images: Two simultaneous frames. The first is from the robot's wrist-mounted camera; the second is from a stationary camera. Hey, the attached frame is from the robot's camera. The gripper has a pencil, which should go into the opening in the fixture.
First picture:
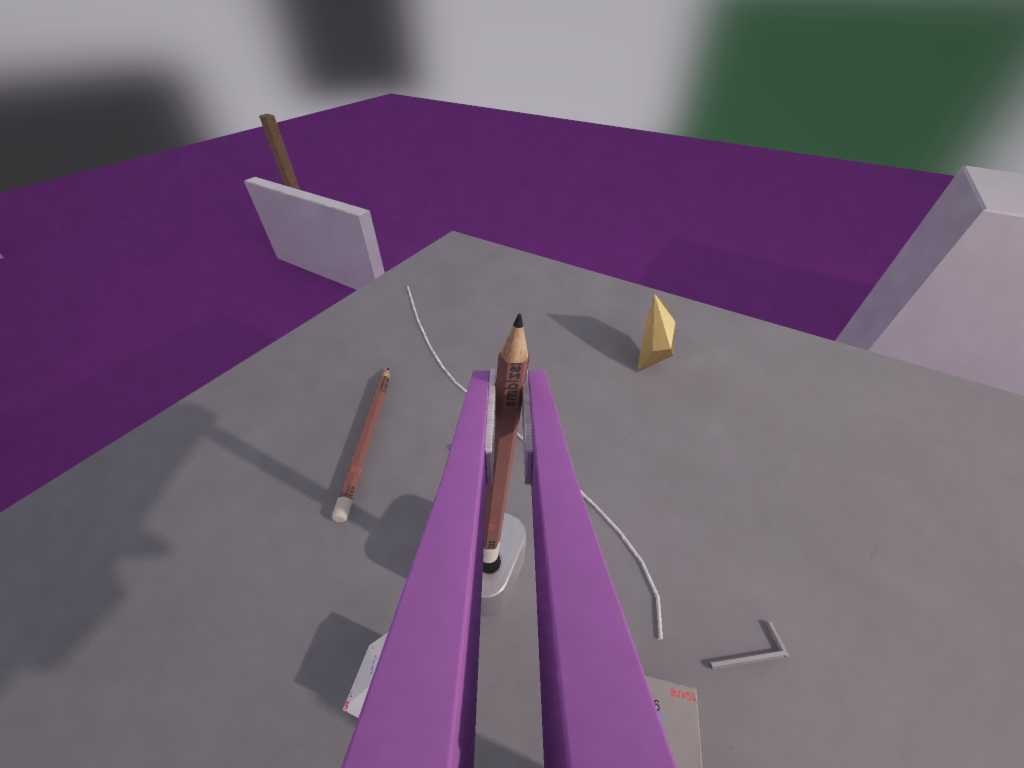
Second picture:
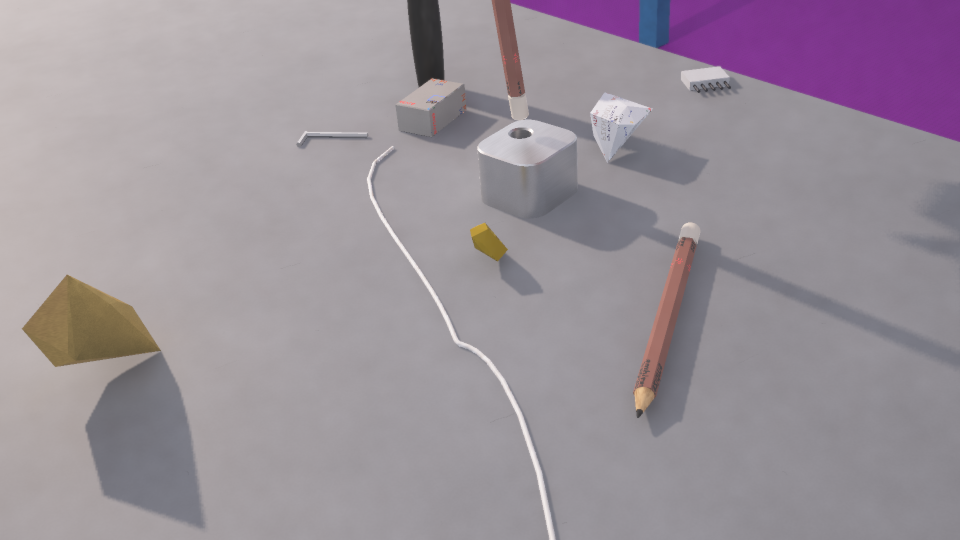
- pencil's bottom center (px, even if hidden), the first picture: (488, 554)
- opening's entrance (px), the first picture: (489, 561)
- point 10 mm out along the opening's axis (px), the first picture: (488, 553)
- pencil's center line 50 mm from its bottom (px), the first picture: (495, 500)
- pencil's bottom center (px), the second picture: (520, 117)
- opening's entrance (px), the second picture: (520, 133)
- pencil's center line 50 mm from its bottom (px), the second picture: (505, 29)
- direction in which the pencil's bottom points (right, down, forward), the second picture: [0.17, 0.80, 0.57]
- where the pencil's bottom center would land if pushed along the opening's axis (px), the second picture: (521, 132)
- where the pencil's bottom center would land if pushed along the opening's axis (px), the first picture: (489, 562)

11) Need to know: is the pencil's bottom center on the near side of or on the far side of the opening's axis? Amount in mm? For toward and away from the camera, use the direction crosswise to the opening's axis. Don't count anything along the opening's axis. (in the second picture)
far side, 0.4 mm

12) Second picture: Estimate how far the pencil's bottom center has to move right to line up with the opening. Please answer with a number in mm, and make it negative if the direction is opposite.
-0.3

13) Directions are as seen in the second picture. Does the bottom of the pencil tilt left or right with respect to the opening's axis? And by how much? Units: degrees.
right, 6 degrees

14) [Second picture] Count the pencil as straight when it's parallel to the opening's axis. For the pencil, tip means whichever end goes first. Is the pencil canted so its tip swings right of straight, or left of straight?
Right
